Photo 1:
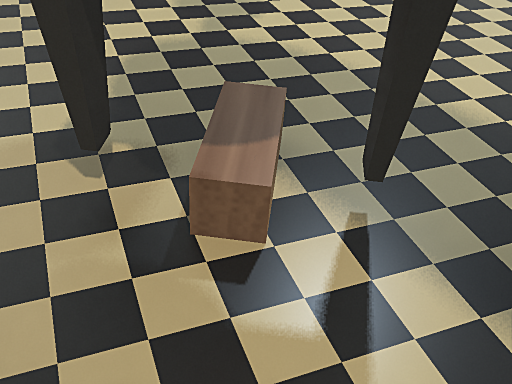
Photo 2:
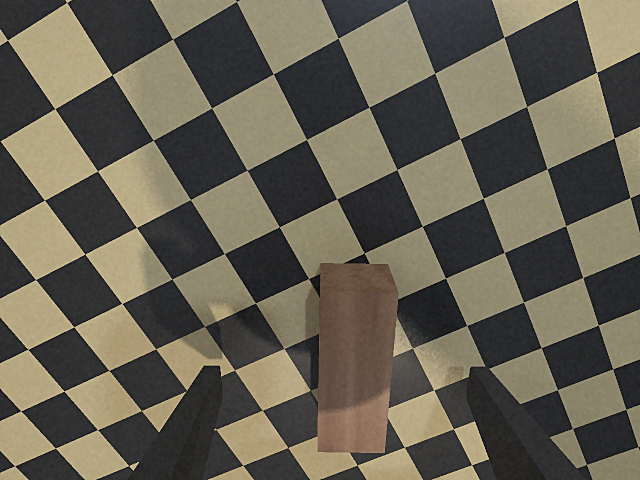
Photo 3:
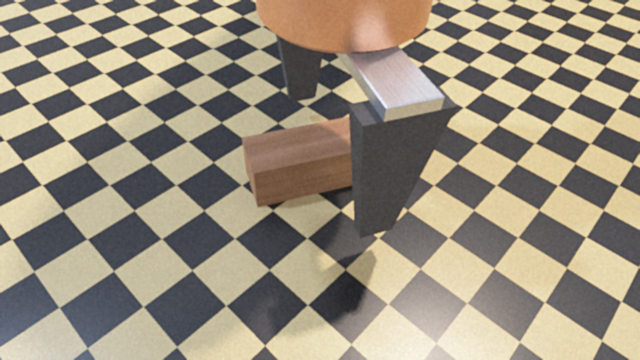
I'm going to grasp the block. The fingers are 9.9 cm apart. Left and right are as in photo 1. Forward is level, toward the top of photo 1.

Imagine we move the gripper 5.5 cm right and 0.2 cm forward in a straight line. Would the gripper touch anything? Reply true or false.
true
